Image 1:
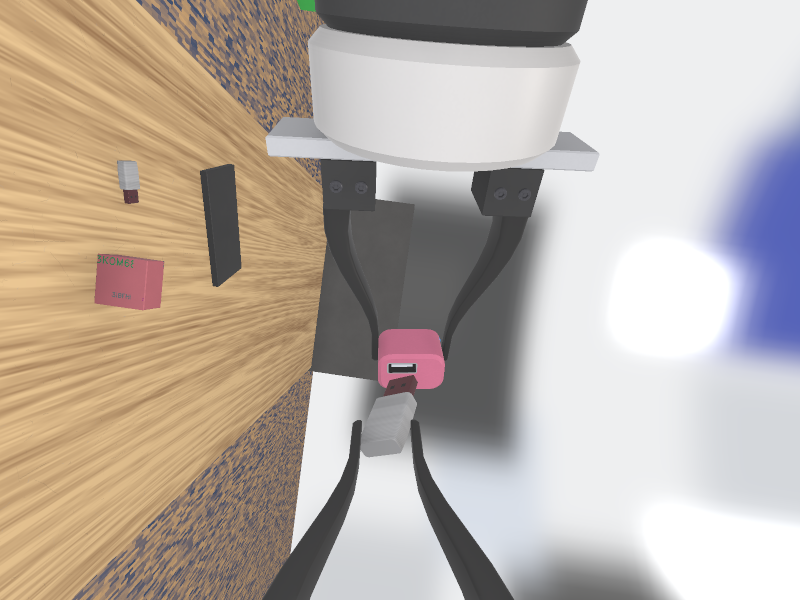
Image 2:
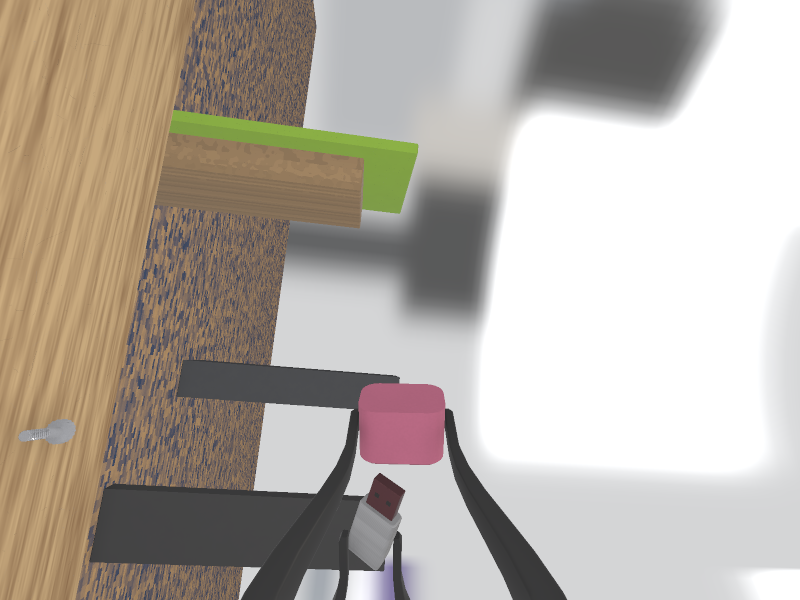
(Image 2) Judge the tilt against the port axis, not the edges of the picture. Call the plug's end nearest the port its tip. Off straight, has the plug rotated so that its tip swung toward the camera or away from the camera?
Toward the camera
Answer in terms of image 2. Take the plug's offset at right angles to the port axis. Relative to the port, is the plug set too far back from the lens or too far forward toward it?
Too far forward toward the lens, 2.2 mm.
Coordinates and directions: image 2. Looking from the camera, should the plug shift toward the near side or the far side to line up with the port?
Far side
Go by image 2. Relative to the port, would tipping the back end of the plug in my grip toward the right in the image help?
Yes
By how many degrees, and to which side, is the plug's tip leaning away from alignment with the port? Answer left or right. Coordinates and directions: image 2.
16 degrees, right
